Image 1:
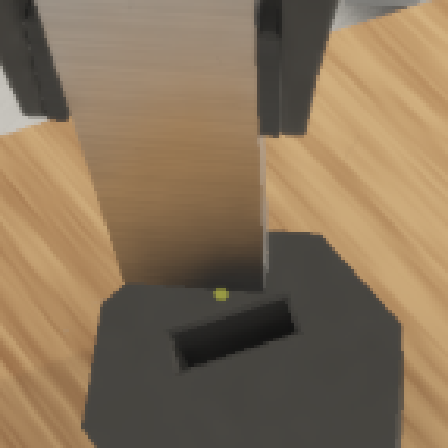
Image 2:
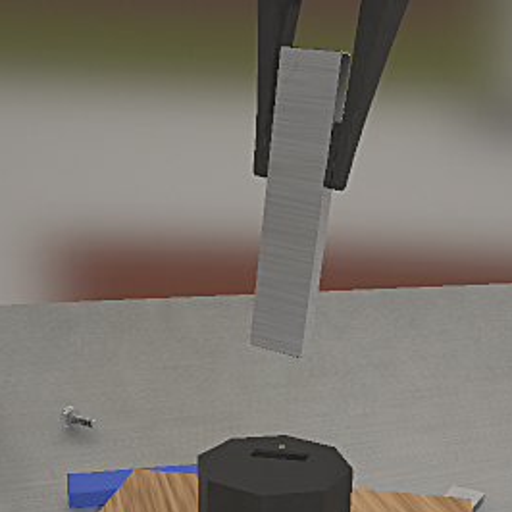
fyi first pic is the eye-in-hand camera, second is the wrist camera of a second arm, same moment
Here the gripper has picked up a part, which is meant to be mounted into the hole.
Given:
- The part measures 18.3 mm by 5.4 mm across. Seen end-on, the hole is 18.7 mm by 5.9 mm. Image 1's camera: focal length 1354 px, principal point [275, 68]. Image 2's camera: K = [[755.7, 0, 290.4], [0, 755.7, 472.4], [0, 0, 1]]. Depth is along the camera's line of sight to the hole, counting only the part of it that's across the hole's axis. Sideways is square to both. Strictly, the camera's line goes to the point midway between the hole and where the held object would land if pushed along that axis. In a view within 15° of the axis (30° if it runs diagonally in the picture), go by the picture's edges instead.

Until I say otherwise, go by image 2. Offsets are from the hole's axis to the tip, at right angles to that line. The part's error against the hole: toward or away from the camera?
Toward

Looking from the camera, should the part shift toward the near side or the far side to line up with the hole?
Far side

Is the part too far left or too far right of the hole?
left

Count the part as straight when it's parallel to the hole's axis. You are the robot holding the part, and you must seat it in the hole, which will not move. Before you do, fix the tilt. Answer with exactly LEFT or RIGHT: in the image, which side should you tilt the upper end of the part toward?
LEFT

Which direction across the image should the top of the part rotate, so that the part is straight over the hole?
Left
